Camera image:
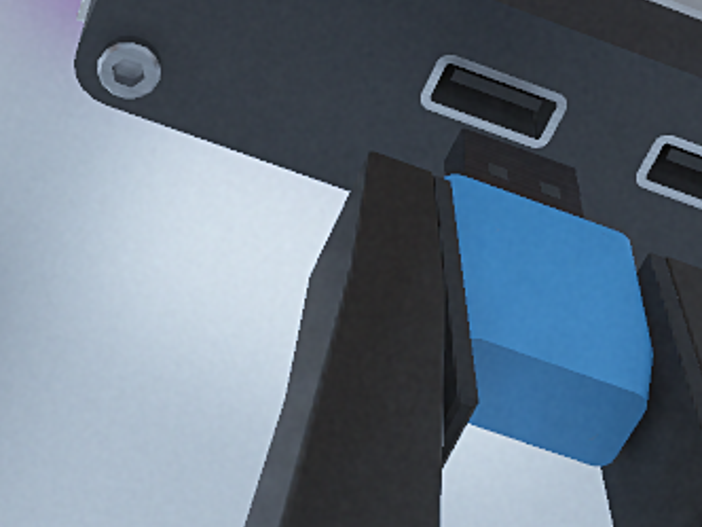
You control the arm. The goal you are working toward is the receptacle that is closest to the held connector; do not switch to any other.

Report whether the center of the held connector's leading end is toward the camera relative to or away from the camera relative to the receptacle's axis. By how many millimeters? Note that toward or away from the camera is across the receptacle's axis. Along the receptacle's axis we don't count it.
away, 1.1 mm

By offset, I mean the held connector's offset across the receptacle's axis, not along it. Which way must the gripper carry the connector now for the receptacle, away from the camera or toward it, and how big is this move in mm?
Toward the camera, 1.1 mm.

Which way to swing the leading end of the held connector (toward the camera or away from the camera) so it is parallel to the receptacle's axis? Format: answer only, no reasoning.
away

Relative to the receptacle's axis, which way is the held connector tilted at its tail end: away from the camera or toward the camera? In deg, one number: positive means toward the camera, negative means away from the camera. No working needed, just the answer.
-2.3

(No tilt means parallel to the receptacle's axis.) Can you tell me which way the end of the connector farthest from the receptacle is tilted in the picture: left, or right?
Left

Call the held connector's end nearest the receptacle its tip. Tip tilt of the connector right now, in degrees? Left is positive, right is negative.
-1.6°

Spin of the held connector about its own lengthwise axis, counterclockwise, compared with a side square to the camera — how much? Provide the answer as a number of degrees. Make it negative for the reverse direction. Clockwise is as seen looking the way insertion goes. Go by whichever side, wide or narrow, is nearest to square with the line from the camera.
-30.3

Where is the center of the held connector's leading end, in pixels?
(509, 164)

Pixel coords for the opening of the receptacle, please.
(493, 101)

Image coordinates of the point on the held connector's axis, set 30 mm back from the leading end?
(534, 375)

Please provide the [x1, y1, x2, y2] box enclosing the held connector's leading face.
[442, 125, 577, 203]

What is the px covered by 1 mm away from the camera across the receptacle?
8.7

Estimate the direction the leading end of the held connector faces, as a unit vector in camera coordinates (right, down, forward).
[0.04, -0.45, 0.89]

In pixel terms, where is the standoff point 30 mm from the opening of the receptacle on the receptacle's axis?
(521, 275)

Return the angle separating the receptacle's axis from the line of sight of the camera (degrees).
29.9°

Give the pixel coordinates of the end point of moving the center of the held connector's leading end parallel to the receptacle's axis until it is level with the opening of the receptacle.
(500, 109)
